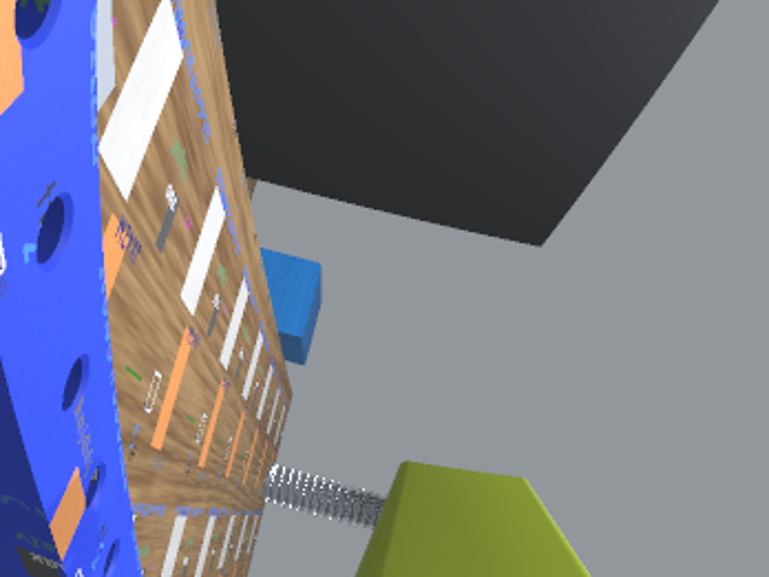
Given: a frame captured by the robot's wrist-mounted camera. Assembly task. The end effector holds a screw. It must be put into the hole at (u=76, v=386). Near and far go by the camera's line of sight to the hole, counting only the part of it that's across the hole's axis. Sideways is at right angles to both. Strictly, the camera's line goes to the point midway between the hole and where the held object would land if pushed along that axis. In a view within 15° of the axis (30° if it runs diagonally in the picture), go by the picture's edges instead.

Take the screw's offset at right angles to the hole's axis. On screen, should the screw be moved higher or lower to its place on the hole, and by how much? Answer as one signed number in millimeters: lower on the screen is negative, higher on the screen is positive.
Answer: +3.6 mm

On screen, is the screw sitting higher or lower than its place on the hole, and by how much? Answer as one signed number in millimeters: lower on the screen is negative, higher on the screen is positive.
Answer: -3.6 mm

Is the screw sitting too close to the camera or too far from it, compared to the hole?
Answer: Too far

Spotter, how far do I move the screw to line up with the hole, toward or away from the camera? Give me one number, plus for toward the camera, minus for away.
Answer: +13.7 mm

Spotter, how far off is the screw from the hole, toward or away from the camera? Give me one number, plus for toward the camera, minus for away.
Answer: -13.7 mm

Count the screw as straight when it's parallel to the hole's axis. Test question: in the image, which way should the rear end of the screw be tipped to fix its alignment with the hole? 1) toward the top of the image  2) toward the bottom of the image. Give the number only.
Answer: 1

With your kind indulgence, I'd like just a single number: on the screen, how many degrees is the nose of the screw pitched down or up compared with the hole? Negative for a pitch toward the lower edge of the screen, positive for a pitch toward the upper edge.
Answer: +3°

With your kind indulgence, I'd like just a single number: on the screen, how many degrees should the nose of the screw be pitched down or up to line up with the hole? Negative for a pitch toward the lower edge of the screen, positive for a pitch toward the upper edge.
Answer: -3°
